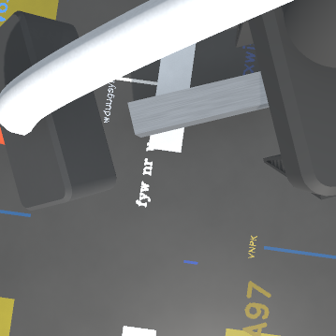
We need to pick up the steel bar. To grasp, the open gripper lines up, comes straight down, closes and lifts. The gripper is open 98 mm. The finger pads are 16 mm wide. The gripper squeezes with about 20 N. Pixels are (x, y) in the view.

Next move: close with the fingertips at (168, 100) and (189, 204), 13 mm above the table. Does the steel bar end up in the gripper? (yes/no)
no
